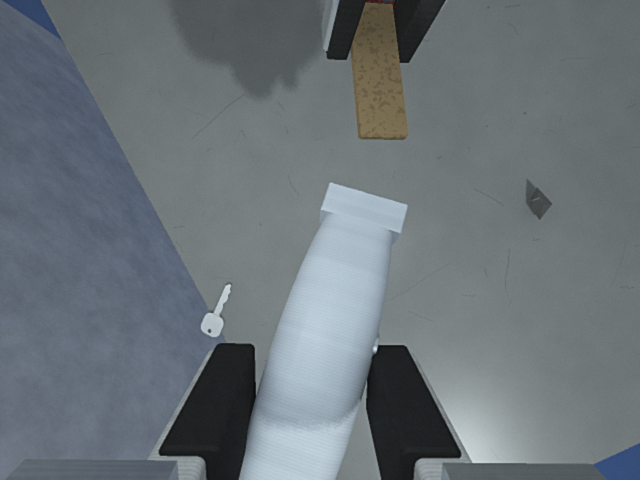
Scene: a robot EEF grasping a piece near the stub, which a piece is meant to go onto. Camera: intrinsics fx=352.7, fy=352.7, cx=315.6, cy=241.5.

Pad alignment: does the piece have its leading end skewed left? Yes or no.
No

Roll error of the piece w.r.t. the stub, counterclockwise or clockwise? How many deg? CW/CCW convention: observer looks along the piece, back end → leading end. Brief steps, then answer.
Across its leading end, its midline runs from (328, 189) to (404, 211)
Matched to the stub, that would run from (329, 187) to (402, 213)
So it's rolled about 7° counterclockwise
Answer: Counterclockwise, 7 degrees

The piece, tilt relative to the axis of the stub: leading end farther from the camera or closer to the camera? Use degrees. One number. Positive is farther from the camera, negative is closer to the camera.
10

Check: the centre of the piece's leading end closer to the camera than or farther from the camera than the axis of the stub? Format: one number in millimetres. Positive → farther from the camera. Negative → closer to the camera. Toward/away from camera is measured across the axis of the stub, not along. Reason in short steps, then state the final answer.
Leading end at (366, 200), stub at (383, 138)
Gap along the axis ≈ 18.4 mm
Pushed straight on, it lands at (360, 137)
Its miss has a component of 4.4 px closer to the camera
Scale that way ≈ 1.74 px/mm
Offset = 4.4 / 1.74 = 2.5 mm
Answer: -2.5

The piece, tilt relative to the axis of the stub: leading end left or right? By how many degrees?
Right, 19 degrees

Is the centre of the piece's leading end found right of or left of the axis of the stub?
Left

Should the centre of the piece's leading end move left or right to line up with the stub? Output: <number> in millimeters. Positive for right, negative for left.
6.3

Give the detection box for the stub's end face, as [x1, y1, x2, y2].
[361, 136, 405, 140]

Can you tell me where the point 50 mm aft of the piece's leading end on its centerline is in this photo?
(308, 396)

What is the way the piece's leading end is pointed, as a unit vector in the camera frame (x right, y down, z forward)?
[0.30, -0.91, 0.30]

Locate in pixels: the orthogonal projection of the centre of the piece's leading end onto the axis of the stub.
(390, 200)

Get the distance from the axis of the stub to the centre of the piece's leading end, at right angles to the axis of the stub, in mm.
6.8 mm
